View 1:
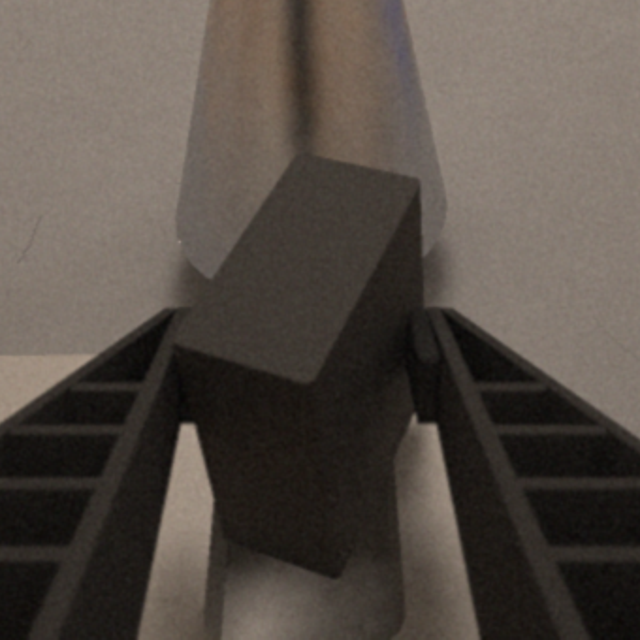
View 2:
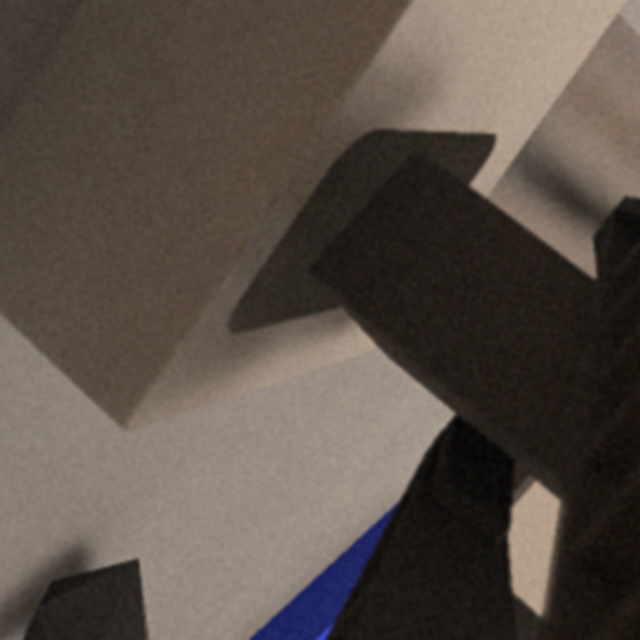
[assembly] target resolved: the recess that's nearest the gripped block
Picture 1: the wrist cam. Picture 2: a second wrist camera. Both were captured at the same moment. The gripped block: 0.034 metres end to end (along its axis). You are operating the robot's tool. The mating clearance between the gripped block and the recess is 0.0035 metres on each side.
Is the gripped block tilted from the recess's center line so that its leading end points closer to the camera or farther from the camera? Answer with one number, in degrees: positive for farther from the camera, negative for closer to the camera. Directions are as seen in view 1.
6
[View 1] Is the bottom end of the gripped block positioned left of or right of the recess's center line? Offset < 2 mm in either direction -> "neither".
Right
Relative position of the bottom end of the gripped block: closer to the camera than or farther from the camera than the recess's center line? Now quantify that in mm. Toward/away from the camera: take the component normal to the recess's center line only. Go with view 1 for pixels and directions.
Farther, 5 mm
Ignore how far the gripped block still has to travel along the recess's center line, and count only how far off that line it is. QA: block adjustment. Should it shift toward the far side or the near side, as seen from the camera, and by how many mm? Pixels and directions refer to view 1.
Near side, 5 mm
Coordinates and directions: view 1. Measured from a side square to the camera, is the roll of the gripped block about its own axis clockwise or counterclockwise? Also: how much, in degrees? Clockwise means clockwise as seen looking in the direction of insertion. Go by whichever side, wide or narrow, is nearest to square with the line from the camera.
Clockwise, 29°
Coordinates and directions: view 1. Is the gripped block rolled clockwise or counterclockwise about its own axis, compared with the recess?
Clockwise
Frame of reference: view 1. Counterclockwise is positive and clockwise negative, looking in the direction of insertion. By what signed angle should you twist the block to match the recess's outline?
+24°
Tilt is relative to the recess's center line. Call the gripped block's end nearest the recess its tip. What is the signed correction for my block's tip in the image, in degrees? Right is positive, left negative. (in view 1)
-4°
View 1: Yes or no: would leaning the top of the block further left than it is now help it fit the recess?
no
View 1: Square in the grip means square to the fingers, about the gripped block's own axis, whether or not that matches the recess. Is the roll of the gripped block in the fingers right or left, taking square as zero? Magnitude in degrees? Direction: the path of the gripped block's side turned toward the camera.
Left, 24°
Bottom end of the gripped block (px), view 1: (329, 456)
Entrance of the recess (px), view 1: (304, 506)
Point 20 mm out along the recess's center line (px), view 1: (299, 385)
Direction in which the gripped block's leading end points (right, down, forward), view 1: [0.09, 0.74, 0.66]
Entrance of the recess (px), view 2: (377, 224)
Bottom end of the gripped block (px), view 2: (402, 261)
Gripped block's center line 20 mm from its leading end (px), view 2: (558, 385)
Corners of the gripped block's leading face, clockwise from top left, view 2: (418, 144), (477, 254), (388, 358), (306, 269)
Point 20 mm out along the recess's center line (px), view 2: (539, 360)
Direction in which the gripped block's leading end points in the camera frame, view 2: [-0.76, -0.55, 0.34]
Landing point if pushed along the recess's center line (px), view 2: (384, 245)
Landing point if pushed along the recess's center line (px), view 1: (330, 469)
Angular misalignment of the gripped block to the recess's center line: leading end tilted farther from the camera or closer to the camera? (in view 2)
Farther
